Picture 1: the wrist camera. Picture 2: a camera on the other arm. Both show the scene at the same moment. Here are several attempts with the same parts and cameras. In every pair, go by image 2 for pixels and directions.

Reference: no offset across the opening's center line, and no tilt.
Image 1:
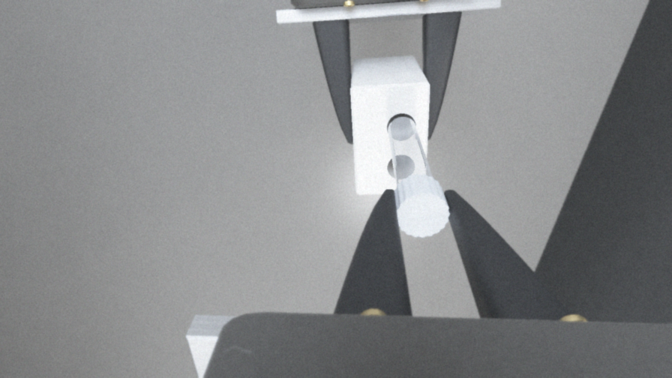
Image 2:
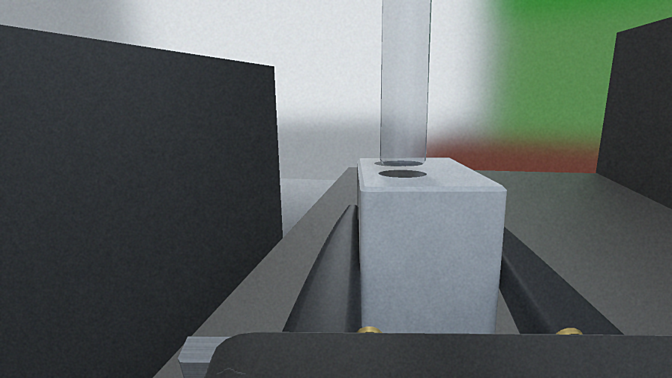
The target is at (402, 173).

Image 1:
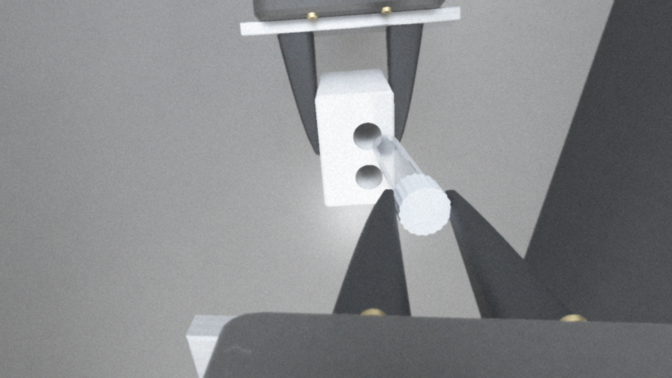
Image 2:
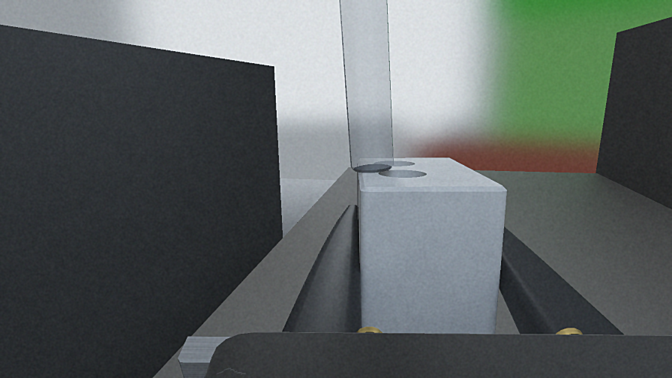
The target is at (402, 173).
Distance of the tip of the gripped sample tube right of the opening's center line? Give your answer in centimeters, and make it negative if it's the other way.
-0.9
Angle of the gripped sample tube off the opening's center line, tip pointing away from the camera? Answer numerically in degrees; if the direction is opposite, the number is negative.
5
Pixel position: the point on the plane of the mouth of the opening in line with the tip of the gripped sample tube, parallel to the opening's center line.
(372, 170)

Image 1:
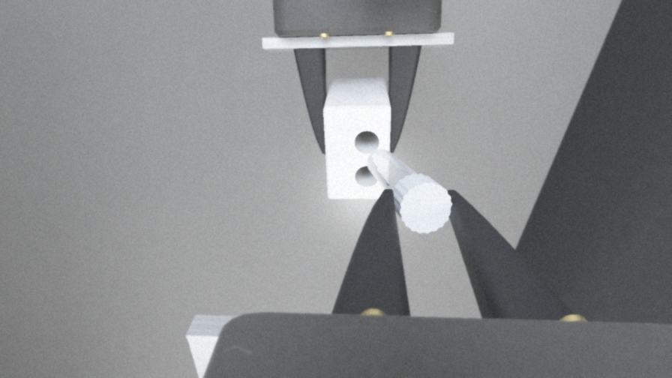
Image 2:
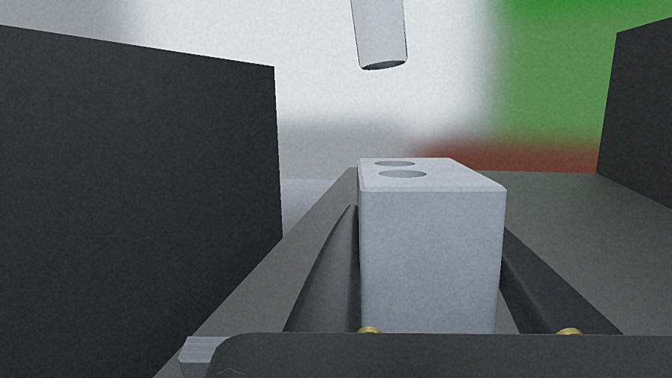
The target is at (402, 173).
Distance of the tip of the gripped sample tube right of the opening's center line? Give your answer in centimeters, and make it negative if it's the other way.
-0.6
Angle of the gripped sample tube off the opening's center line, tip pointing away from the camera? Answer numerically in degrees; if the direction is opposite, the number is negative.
15
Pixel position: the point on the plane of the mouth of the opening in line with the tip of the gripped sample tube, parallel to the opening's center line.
(382, 175)
